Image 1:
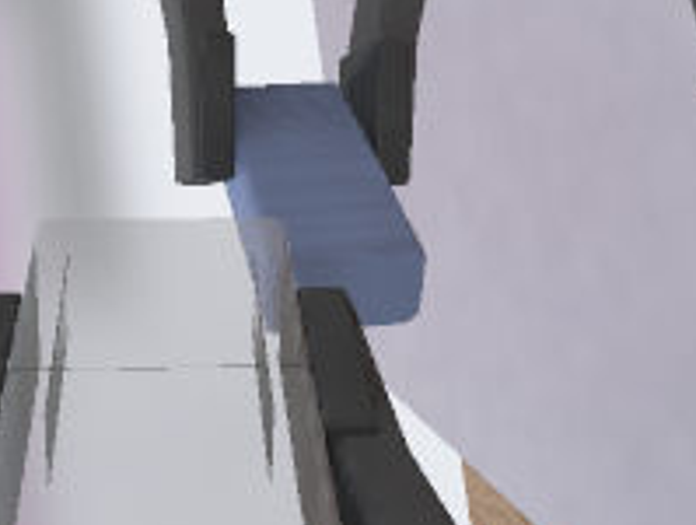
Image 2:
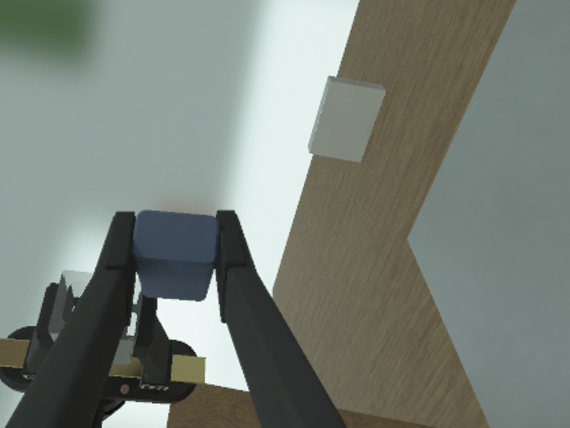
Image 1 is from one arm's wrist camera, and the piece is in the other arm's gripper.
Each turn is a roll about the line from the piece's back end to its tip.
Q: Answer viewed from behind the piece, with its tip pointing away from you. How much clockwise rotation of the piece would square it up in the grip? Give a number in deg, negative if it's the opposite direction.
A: -6

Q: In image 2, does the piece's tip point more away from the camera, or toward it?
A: away
